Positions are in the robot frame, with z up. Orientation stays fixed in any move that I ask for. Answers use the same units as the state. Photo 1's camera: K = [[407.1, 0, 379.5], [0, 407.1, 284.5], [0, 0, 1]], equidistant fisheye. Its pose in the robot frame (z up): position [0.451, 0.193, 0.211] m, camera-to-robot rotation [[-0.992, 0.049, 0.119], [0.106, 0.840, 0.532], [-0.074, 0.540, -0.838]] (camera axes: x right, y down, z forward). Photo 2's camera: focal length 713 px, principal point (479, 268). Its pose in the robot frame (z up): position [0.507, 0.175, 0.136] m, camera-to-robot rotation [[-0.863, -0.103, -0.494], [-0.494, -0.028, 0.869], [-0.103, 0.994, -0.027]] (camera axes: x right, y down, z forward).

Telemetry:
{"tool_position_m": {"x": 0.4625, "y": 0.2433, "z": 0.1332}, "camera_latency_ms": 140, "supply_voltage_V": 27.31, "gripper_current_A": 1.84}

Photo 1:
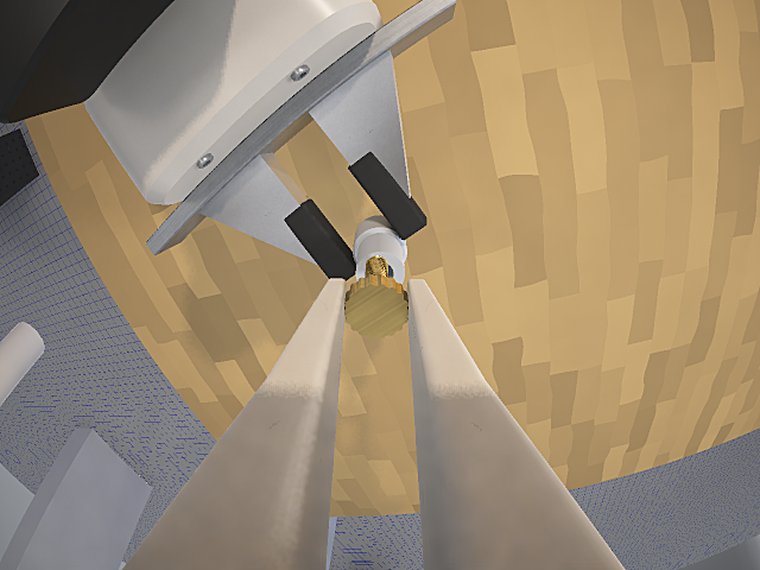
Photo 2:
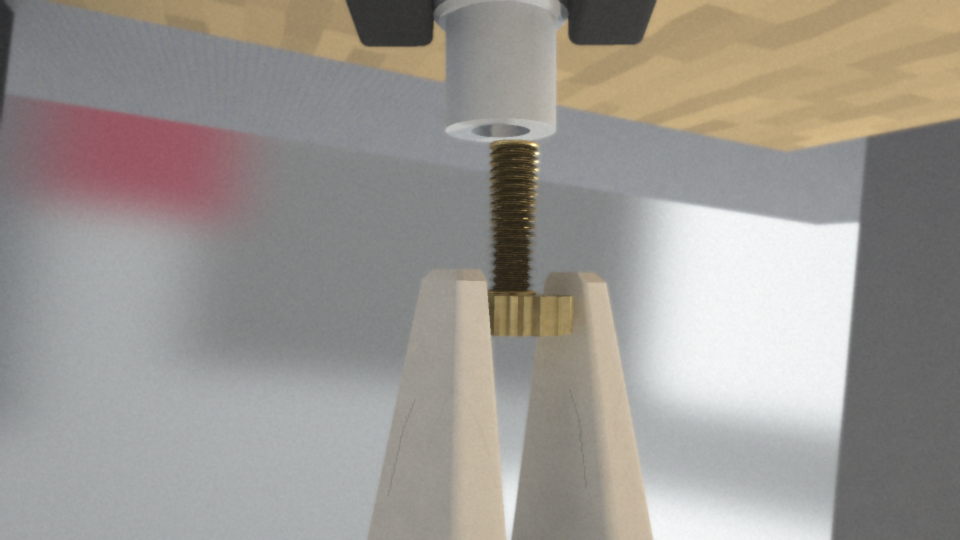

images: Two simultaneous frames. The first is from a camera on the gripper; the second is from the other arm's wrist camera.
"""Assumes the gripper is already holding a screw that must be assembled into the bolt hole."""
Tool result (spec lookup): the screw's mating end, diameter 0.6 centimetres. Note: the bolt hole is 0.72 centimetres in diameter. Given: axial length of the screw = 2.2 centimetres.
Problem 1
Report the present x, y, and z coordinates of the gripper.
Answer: {"x": 0.4625, "y": 0.2433, "z": 0.1332}
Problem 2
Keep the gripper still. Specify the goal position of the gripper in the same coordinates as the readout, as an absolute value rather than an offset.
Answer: {"x": 0.4625, "y": 0.2433, "z": 0.1332}
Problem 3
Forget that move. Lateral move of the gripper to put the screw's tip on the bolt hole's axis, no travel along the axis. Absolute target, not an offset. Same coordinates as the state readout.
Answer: {"x": 0.4620, "y": 0.2472, "z": 0.1333}
